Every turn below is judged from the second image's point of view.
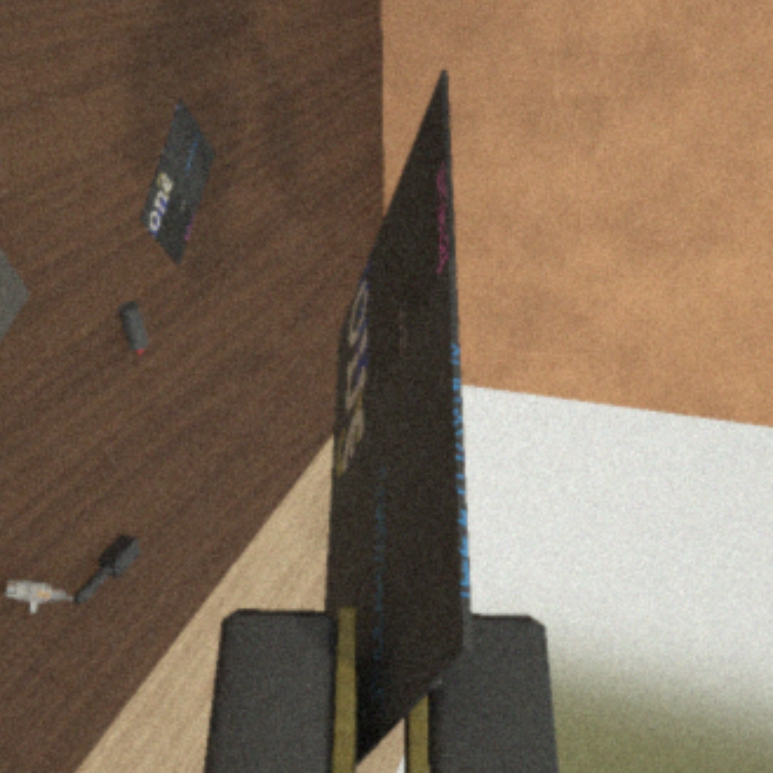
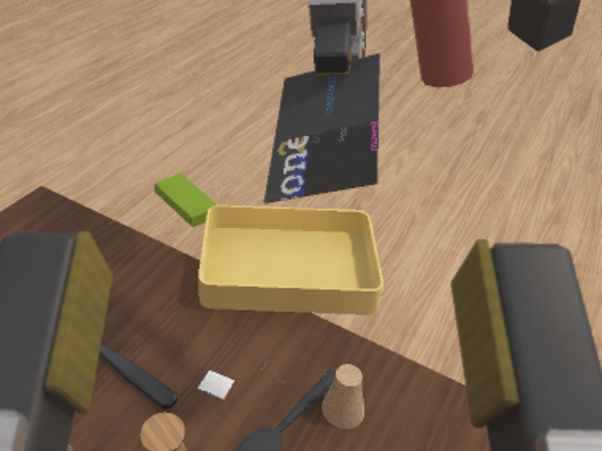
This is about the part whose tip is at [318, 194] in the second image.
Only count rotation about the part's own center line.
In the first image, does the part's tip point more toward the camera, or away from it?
away
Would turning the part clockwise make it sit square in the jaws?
yes
